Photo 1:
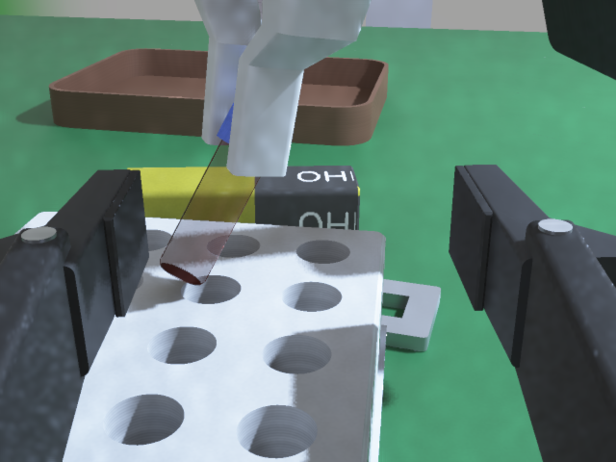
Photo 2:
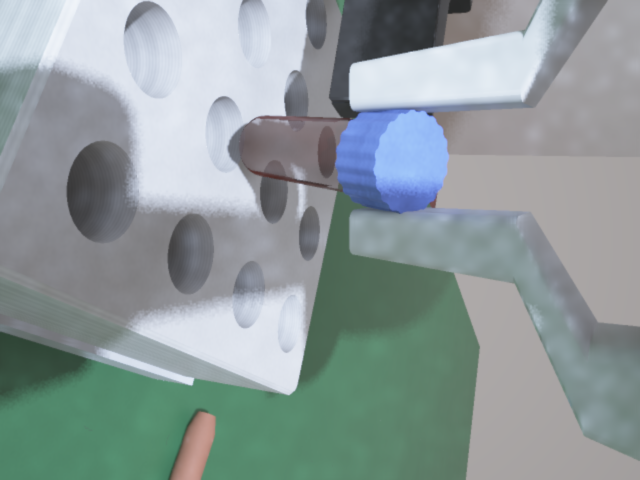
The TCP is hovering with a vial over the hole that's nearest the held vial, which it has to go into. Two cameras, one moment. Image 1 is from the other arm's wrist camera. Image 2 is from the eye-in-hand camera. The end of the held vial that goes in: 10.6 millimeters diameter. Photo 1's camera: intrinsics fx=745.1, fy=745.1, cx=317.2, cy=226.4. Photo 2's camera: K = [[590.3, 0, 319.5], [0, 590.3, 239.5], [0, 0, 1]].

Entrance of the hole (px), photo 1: [211, 289]
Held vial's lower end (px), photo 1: [180, 274]
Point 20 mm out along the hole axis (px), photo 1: [206, 201]
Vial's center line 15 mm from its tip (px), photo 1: [213, 211]
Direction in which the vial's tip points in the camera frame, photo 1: [-0.47, 0.87, 0.11]
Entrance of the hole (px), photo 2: [226, 134]
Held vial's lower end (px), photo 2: [262, 145]
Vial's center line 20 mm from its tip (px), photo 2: [332, 153]
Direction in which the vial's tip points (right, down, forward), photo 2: [-0.59, -0.19, 0.78]
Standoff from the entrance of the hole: 3.9 mm
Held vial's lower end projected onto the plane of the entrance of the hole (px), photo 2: [243, 145]
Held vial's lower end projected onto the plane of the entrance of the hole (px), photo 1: [181, 290]

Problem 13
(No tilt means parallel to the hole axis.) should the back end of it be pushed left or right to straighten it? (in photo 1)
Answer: left

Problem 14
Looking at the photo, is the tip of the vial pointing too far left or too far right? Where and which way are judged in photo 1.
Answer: It's pointing too far left.

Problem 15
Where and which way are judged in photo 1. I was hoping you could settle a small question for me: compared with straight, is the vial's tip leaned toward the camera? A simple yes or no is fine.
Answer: Yes

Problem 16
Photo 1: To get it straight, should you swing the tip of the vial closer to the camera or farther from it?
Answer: farther

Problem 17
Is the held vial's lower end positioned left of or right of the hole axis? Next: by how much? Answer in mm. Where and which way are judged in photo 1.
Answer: 6.1 mm left
